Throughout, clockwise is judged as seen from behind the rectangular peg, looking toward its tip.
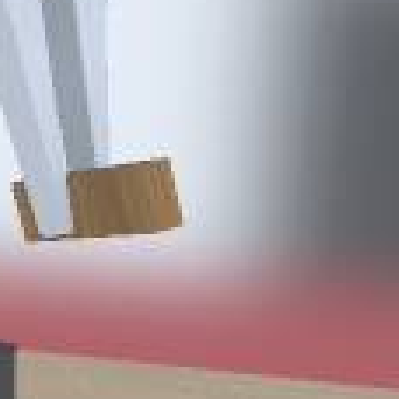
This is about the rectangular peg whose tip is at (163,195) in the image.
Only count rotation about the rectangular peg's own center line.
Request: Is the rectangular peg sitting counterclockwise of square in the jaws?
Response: no
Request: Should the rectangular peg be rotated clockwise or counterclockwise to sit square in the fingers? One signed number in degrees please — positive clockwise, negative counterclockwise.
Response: -7
